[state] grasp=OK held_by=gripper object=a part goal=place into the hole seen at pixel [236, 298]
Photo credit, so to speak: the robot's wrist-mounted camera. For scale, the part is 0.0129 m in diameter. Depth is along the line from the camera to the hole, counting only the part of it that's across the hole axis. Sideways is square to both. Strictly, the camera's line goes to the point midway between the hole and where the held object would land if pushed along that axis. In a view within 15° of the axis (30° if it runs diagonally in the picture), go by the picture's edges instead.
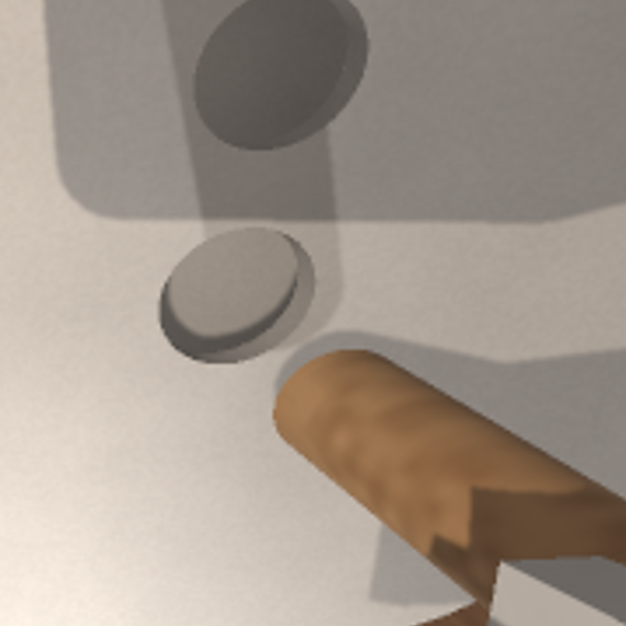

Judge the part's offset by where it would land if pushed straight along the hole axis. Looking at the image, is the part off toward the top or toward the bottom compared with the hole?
It's off toward the bottom of the image.
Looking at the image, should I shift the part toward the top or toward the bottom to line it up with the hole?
Shift it toward the top of the image.
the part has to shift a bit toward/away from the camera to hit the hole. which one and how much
toward, 11.8 mm
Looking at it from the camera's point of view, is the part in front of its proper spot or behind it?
behind
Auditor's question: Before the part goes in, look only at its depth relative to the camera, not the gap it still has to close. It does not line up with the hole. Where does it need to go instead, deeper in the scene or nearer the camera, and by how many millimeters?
Nearer the camera, 11.8 mm
